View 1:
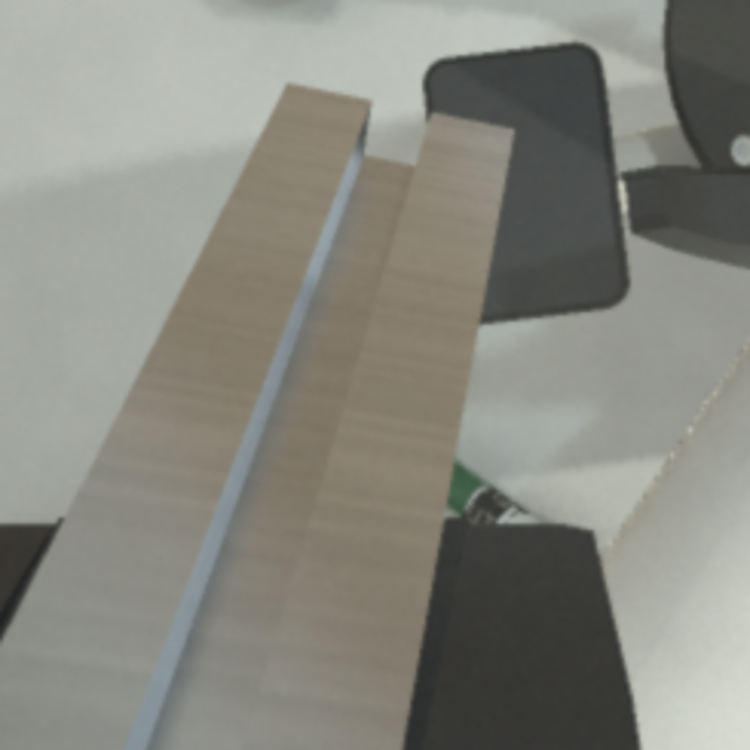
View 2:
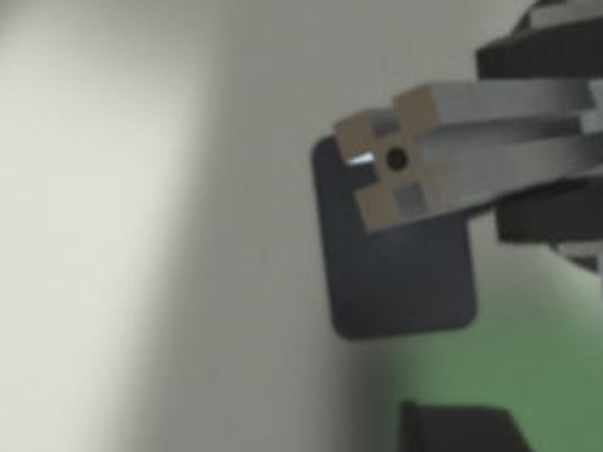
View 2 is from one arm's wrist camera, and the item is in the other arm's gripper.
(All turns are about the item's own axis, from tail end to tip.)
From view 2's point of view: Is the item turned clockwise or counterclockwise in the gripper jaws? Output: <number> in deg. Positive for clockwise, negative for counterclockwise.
-14
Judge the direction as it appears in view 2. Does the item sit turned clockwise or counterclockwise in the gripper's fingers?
Counterclockwise
